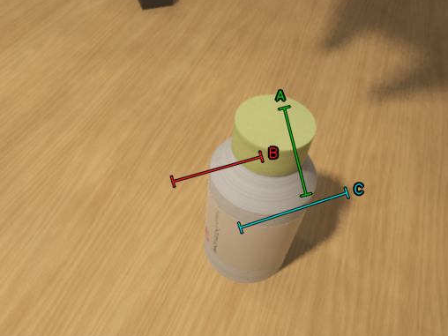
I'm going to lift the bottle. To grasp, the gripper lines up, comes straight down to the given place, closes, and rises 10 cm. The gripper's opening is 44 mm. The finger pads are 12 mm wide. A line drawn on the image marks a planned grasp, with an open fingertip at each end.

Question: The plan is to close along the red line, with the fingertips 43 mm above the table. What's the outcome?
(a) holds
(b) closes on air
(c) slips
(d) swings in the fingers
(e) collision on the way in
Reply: e
